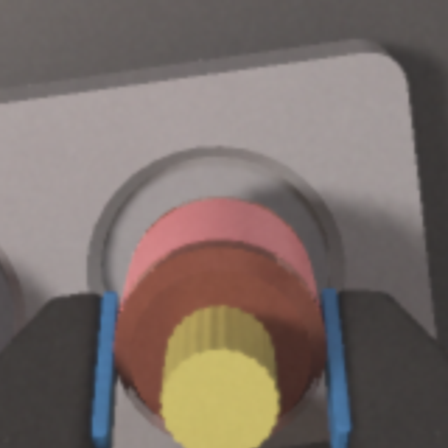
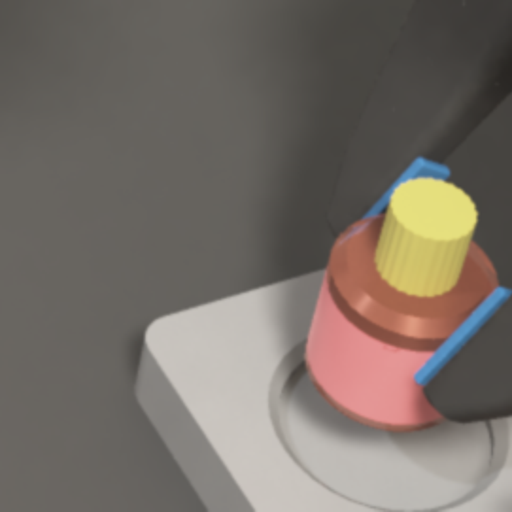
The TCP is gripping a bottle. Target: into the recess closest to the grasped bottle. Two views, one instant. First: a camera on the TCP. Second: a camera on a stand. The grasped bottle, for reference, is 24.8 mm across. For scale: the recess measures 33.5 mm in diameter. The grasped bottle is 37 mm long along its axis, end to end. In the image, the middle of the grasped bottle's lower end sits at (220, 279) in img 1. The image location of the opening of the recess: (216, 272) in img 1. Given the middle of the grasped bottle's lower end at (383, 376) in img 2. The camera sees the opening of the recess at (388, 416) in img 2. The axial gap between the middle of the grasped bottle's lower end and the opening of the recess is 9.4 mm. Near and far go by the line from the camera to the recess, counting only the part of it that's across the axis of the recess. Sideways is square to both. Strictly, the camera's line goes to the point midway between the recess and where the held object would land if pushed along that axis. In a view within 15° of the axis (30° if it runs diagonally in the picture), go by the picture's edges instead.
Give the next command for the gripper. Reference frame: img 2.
It's lined up and straight, so slide it straight in.
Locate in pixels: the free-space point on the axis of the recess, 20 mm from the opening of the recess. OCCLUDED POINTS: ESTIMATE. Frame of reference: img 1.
(216, 326)
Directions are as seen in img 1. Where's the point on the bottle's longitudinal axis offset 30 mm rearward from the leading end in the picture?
(220, 374)
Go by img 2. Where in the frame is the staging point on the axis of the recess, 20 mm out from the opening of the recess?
(413, 330)
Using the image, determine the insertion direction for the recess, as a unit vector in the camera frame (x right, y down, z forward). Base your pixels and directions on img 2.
[-0.05, 0.76, 0.65]
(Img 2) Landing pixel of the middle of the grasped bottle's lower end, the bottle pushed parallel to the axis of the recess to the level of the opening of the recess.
(372, 415)
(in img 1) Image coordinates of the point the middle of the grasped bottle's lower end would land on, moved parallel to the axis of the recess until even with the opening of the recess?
(220, 256)
